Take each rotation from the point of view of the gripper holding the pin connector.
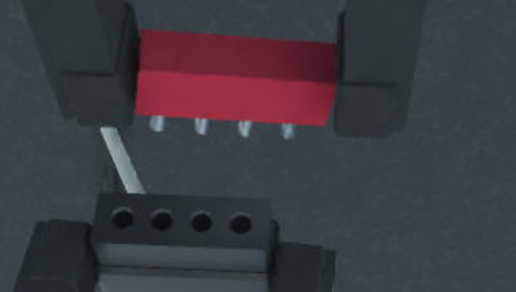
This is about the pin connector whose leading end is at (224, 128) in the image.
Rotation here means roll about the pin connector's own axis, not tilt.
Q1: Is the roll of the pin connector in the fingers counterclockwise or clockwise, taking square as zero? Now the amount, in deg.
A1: counterclockwise, 6°
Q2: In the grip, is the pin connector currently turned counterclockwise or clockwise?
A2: counterclockwise
